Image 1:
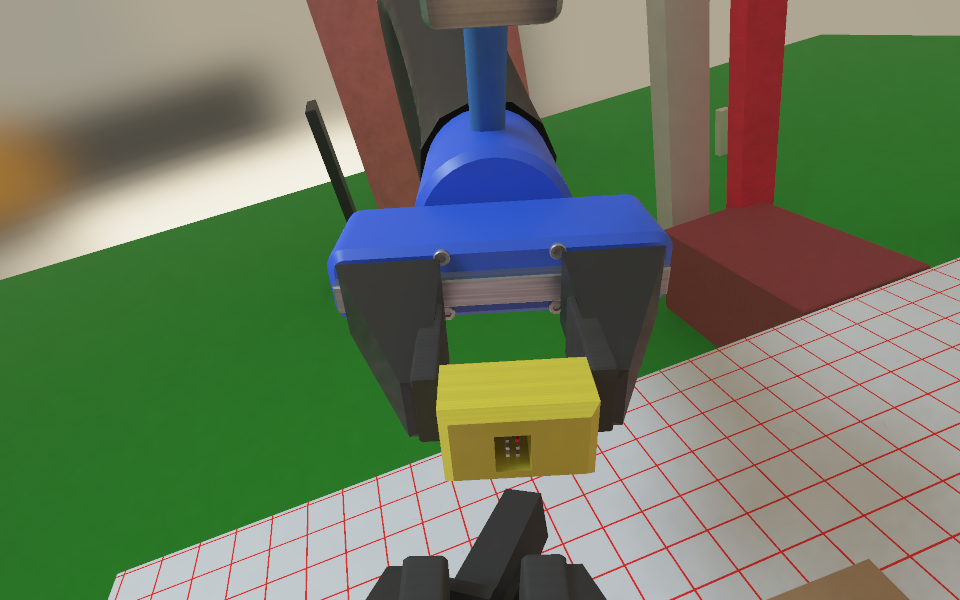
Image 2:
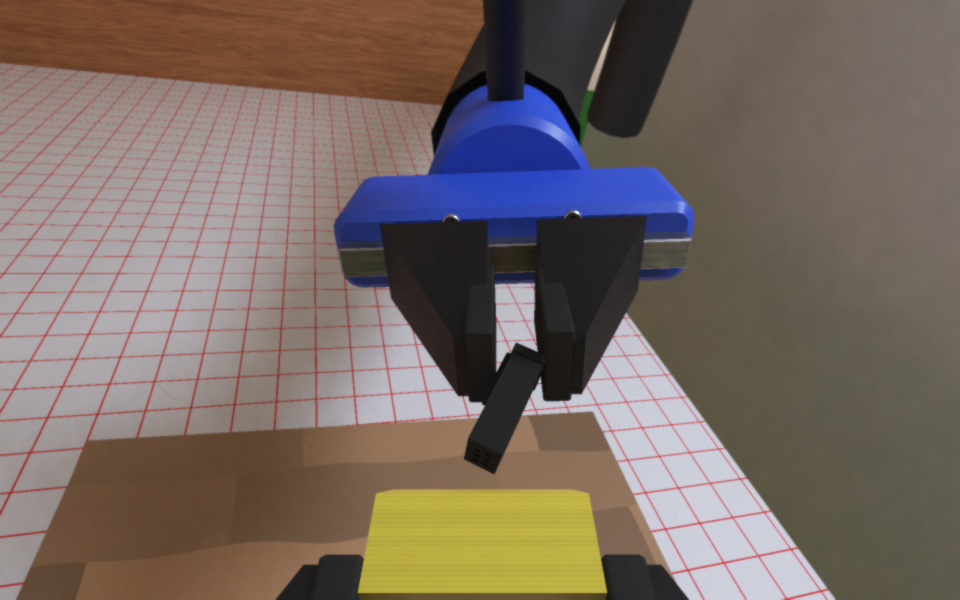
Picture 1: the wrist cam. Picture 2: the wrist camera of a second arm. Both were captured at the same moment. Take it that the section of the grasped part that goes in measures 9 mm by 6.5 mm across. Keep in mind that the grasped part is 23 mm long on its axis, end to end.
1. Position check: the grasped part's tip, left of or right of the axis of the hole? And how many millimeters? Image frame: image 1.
2 mm right
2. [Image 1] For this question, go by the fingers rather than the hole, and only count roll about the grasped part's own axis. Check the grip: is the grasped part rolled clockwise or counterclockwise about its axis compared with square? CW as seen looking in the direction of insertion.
Counterclockwise
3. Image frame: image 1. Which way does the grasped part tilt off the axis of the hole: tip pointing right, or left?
Right
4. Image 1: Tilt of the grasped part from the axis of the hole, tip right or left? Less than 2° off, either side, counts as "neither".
Right
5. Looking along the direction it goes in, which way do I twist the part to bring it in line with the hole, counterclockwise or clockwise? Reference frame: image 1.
Twist it 10° clockwise.
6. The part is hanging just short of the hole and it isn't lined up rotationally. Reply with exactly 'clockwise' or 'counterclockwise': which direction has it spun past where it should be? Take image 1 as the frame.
counterclockwise
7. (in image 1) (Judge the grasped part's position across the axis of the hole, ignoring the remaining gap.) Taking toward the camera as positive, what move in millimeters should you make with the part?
1 mm
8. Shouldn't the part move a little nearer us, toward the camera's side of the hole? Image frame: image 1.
Yes
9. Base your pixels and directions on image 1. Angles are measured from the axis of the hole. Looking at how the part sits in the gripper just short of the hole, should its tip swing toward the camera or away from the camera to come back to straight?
Its tip should swing 12° toward the camera.
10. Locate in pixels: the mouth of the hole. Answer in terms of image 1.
(513, 454)
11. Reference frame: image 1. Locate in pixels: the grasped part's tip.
(527, 511)
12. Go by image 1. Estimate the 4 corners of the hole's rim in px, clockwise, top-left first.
(494, 437), (531, 435), (531, 470), (496, 472)
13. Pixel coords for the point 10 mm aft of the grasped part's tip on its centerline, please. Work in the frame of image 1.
(507, 553)
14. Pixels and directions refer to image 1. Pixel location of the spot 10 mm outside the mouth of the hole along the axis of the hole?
(517, 496)
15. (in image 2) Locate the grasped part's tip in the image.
(481, 457)
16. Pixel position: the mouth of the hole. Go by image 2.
(490, 520)
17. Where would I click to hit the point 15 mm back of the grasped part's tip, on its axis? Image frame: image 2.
(512, 393)
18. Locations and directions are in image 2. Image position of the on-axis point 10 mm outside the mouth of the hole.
(490, 468)
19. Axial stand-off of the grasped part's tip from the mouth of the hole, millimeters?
13 mm
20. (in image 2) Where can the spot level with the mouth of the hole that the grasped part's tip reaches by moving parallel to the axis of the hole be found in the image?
(481, 523)
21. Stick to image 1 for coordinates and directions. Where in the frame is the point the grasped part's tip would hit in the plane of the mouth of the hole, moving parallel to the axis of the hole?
(521, 456)
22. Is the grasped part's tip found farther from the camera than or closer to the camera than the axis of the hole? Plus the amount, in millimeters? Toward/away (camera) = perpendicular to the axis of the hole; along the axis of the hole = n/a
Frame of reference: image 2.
1 mm farther
